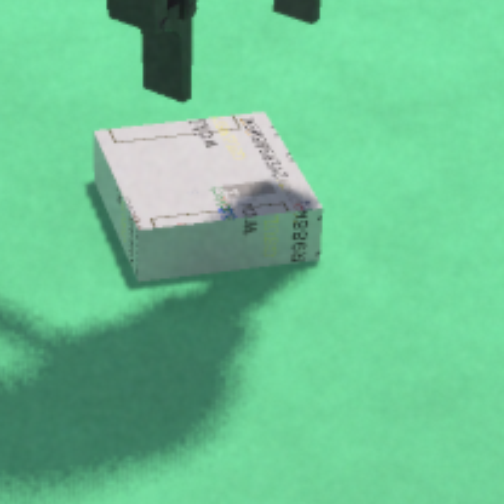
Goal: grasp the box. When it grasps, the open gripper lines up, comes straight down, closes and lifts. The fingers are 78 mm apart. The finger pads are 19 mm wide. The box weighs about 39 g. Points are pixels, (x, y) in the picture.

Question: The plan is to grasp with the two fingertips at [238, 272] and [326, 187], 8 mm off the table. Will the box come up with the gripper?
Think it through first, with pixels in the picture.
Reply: Way in: clear.
The fingers overlap it by 17 mm from their tips.
They meet a corner or a slope.
That's too steep for friction to hold.
Answer: No.
